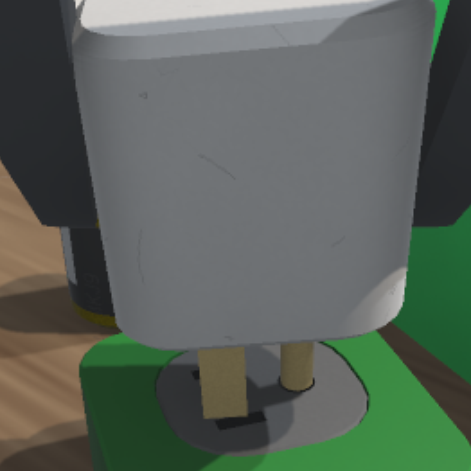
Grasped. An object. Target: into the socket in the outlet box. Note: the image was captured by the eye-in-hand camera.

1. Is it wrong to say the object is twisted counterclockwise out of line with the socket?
Yes
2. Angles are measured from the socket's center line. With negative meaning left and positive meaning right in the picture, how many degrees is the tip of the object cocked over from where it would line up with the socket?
2°
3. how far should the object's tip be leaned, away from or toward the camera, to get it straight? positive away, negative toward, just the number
-3°
